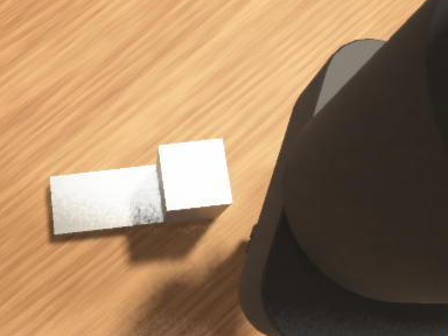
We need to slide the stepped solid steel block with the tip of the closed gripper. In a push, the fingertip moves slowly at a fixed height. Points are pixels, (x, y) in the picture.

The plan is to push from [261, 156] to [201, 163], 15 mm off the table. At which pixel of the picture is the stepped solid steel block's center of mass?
[166, 189]

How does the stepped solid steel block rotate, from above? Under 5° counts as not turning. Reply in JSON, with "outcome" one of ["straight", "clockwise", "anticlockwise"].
{"outcome": "anticlockwise"}
